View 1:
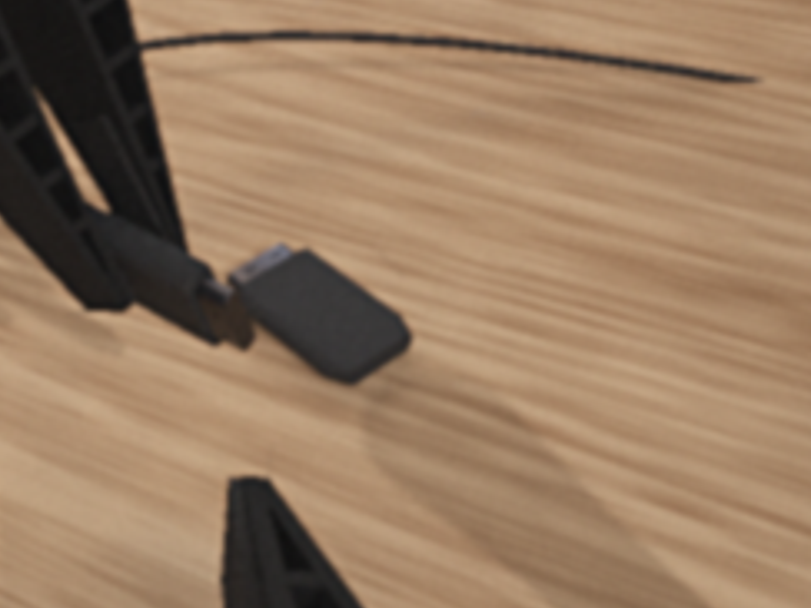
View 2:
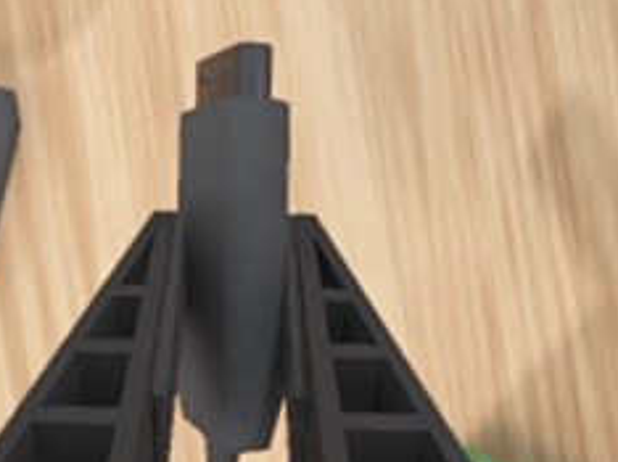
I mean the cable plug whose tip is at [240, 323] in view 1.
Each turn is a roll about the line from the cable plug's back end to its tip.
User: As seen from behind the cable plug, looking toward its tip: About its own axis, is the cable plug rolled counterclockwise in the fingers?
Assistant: No
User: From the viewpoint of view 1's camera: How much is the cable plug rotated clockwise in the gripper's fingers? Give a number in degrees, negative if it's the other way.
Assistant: -19
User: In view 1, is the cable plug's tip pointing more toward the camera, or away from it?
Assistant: Toward
